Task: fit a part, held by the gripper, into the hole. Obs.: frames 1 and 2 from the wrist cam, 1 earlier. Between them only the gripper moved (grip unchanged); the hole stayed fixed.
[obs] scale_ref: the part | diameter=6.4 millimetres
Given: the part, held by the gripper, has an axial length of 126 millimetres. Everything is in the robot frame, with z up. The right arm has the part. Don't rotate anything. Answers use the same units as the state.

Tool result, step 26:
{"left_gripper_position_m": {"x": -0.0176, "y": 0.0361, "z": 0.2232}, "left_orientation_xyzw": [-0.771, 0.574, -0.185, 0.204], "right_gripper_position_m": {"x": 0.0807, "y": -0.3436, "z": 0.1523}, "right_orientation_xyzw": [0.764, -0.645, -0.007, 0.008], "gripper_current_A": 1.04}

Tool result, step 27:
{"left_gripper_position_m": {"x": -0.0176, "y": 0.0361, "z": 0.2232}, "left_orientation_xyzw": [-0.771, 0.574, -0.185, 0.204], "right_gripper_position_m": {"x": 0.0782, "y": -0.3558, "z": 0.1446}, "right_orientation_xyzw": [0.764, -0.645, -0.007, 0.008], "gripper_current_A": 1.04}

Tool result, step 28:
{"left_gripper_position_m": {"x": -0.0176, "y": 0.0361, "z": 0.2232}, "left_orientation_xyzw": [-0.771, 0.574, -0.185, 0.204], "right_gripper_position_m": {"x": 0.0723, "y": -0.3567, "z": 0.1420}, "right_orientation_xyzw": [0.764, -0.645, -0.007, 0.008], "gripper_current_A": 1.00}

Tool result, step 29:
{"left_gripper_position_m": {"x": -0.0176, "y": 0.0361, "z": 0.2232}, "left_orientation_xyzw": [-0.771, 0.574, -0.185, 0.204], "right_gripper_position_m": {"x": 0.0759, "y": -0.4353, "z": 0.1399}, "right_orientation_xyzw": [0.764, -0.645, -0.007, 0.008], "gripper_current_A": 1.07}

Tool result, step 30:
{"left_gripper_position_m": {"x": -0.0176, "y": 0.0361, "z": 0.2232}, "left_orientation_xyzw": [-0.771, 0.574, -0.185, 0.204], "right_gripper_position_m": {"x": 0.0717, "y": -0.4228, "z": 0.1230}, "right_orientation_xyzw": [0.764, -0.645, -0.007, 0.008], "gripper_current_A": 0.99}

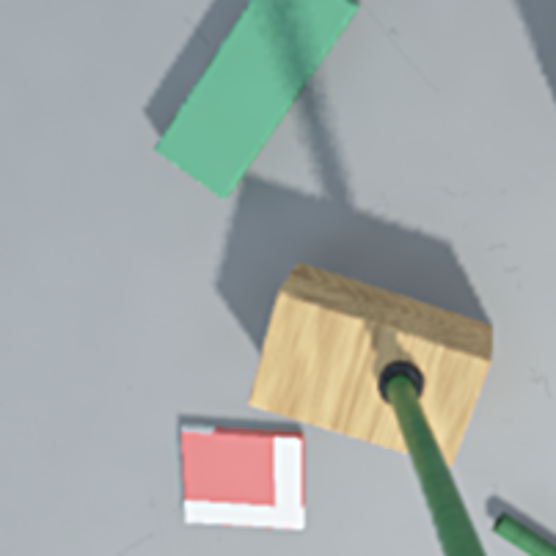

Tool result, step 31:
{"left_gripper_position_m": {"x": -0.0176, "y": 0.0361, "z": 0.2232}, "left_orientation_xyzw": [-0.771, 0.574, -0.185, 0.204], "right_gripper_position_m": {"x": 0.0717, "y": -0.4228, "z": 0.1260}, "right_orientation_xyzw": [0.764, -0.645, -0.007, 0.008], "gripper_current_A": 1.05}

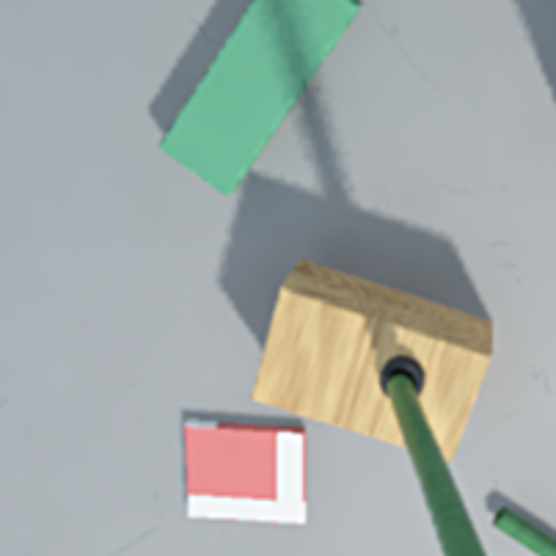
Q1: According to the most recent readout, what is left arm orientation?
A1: [-0.771, 0.574, -0.185, 0.204]

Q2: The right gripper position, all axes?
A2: {"x": 0.0717, "y": -0.4228, "z": 0.1260}

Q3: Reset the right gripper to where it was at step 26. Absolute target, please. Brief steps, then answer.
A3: Now at {"x": 0.0717, "y": -0.4228, "z": 0.1260}
Move by {"x": 0.0090, "y": 0.0792, "z": 0.0263}
x: 0.0717 + 0.0090 = 0.0807
y: -0.4228 + 0.0792 = -0.3436
z: 0.1260 + 0.0263 = 0.1523
Final answer: {"x": 0.0807, "y": -0.3436, "z": 0.1523}

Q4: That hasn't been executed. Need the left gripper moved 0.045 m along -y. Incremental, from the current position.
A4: {"x": 0.0000, "y": -0.0450, "z": 0.0000}
